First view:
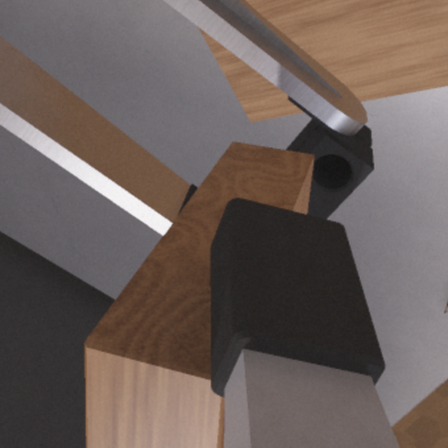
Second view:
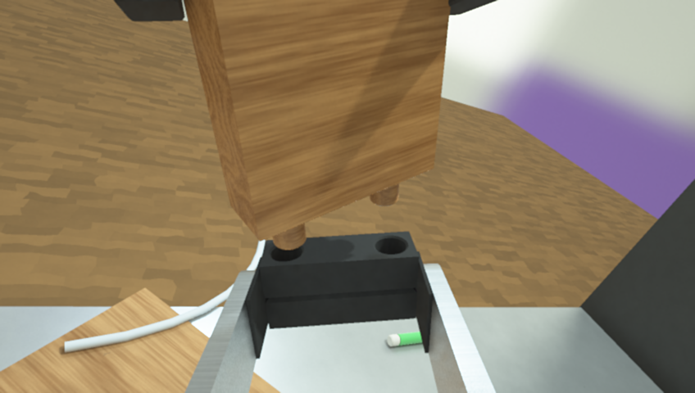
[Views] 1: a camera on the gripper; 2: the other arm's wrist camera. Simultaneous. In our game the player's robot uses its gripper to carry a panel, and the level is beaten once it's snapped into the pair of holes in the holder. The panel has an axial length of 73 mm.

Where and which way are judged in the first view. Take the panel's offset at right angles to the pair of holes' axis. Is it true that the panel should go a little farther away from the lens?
Yes
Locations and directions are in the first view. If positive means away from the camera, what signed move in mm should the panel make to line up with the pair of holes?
+1.3 mm
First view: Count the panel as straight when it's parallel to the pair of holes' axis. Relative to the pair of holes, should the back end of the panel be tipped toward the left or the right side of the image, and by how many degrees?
Toward the right side, 6 degrees
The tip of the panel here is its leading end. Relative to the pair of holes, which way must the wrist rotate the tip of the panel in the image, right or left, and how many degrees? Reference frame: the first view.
Left, 6 degrees
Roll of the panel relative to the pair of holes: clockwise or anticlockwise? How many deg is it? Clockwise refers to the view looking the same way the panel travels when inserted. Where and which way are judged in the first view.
anticlockwise, 31°
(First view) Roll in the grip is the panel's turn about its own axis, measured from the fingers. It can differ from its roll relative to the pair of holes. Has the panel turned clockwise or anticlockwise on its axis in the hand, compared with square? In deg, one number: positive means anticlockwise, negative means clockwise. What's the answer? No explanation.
15
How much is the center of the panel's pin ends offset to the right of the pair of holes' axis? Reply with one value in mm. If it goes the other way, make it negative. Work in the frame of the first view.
-3.8
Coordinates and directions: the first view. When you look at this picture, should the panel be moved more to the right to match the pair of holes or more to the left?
right
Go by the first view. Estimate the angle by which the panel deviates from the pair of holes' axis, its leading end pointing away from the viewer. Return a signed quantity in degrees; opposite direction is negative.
4
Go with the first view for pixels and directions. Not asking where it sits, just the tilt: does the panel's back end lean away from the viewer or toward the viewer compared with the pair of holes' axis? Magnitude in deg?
toward, 4°
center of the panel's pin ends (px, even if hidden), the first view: (271, 235)
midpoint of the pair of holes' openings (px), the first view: (292, 215)
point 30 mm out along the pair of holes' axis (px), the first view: (280, 296)
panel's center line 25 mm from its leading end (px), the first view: (244, 299)
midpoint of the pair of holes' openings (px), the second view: (338, 247)
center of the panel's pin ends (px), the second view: (340, 218)
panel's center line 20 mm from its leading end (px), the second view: (336, 150)
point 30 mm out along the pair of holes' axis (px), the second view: (333, 147)
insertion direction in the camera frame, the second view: [0.03, 0.90, 0.44]
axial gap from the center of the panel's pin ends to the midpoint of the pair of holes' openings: 11.7 mm
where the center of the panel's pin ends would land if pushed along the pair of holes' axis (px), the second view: (342, 255)
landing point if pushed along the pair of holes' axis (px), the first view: (276, 208)
